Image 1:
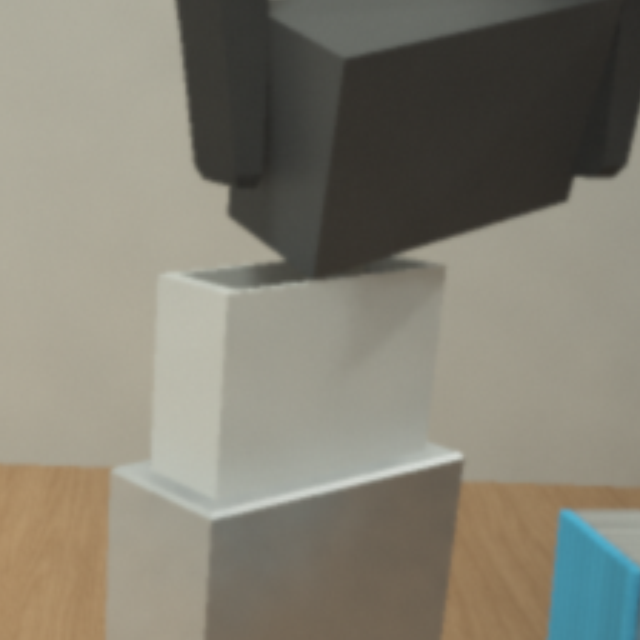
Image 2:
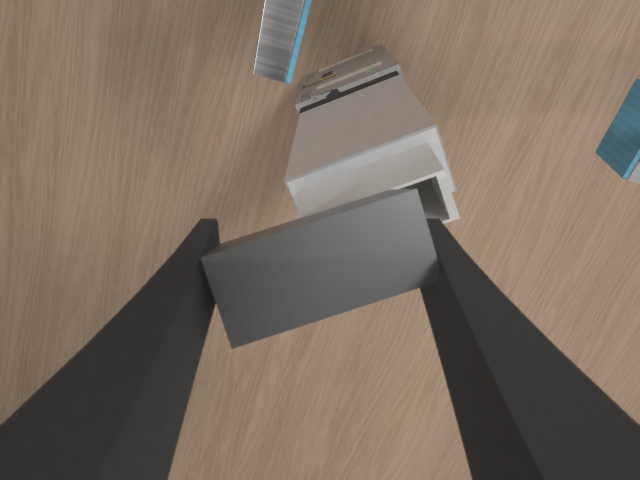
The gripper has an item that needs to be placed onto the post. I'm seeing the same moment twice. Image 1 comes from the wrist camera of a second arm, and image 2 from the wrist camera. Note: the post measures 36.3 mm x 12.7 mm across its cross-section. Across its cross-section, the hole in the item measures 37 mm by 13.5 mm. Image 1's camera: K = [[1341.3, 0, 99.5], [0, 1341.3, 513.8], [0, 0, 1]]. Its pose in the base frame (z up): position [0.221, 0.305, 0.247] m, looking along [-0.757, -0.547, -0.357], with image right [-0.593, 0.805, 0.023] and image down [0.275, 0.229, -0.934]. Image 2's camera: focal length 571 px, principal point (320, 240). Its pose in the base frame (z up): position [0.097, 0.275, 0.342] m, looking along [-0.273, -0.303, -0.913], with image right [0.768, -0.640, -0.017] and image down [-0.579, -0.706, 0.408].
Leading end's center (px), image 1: (399, 210)
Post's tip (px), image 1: (306, 269)
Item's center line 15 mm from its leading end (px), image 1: (420, 97)
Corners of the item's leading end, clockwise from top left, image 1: (226, 217), (473, 149), (567, 203), (312, 282)
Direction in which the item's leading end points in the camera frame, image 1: [-0.02, 0.76, 0.65]
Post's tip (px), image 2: (377, 220)
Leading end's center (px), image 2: (315, 253)
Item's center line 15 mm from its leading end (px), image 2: (320, 261)
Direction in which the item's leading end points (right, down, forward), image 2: [-0.06, -0.08, 0.99]
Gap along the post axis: 6 mm
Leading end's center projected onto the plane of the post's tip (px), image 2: (316, 242)
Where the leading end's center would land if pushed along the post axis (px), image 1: (394, 259)
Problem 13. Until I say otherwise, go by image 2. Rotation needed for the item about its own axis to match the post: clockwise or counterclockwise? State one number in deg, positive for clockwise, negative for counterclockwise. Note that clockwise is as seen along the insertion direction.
-4.3
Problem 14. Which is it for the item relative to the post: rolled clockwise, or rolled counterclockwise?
Clockwise
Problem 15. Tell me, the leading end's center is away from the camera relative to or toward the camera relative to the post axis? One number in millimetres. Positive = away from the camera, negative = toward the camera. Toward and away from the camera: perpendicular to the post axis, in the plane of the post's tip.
5
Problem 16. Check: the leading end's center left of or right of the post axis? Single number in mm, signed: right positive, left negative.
-15
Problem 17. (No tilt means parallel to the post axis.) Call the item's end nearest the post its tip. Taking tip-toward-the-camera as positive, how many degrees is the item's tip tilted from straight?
-19.0 degrees
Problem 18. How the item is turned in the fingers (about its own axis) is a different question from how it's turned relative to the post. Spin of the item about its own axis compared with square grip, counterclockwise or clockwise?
Counterclockwise
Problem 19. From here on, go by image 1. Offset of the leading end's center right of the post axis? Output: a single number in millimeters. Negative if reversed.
11
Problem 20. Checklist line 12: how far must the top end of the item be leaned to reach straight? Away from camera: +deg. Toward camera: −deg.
19.6°
